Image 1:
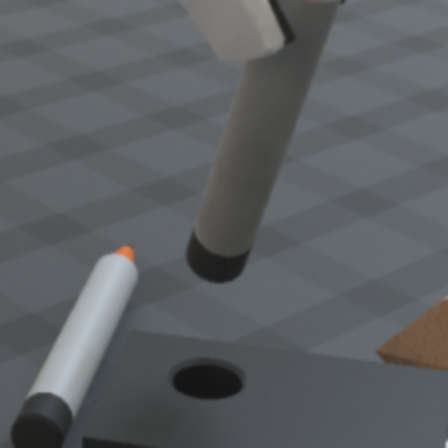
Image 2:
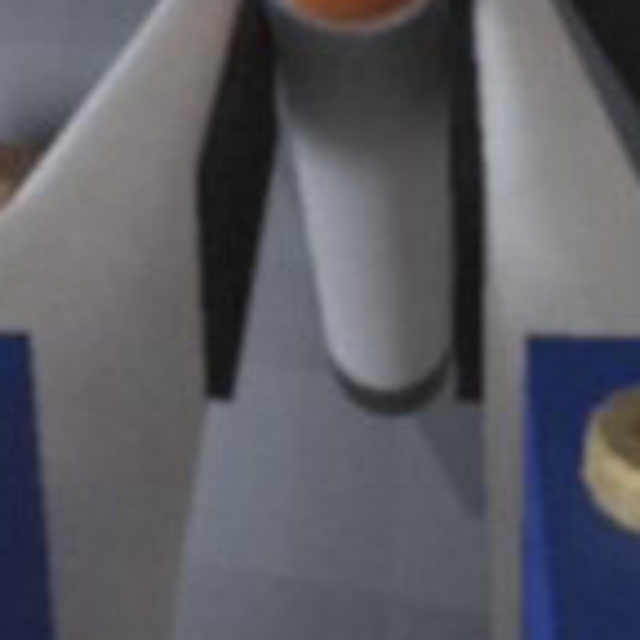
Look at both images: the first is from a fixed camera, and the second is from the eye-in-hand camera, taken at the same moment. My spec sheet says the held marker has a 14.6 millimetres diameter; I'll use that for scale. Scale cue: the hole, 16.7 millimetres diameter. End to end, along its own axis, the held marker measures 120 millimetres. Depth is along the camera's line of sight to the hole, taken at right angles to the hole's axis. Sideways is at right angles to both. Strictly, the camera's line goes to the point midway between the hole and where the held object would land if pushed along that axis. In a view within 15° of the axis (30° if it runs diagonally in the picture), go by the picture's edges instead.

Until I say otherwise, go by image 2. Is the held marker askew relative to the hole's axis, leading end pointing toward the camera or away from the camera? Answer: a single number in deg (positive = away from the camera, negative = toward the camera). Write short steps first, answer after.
Leading end at [391, 359]
50 mm back along its center line: [377, 199]
If it were straight, that would be at [234, 425]
The difference has a component of 186.5 px toward the camera
At about 9.58 px/mm, that's 186.5 / 9.58 = 19.5 mm
Its tail end leans asin(19.5 / 50) = 23° that way, so its leading end points away from the camera
Final answer: 23

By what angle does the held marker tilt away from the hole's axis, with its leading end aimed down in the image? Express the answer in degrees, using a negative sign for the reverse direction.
17

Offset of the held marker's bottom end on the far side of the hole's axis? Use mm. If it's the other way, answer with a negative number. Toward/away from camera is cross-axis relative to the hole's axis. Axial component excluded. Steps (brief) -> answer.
Image 2: leading end at [391, 359], hole at [492, 301]
Image 1: leading end at [215, 259], hole at [207, 378]
Let g be the gap along the axis, d the offset away from image 2's camera, and s the offset downward in image 2
s ≈ 2.1 mm
In image 2 it looks 14.2 mm out along the axis: 0.27 g + 0.96 d - 0.02 s = 14.2
In image 1 it looks 27.4 mm out along the axis: 0.86 g + 0.48 d + 0.16 s = 27.4
Solving: g = 27.5 mm, d = 7.1 mm
Final answer: 7.1
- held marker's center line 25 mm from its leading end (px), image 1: [236, 197]
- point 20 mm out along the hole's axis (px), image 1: [211, 302]
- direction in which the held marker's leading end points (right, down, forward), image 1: [-0.19, 0.70, 0.69]
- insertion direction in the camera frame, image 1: [-0.05, 0.96, 0.28]
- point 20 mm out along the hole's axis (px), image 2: [452, 316]
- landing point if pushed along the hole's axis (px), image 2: [452, 334]
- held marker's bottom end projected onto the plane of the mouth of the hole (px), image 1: [209, 362]

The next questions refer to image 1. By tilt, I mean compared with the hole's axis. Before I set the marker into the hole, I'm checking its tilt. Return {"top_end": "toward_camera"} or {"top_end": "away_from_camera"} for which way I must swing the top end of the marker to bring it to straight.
{"top_end": "away_from_camera"}

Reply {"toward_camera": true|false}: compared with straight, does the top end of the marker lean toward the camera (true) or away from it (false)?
{"toward_camera": true}
